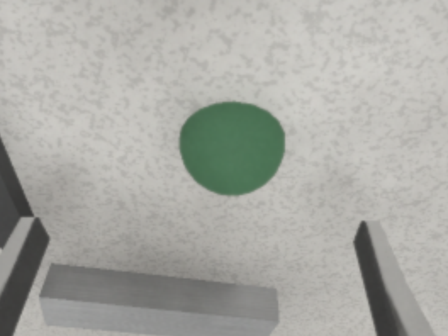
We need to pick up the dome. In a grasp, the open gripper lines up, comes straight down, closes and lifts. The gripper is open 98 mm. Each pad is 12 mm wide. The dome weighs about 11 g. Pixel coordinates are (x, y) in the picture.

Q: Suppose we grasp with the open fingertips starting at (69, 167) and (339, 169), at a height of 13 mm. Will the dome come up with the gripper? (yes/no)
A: no
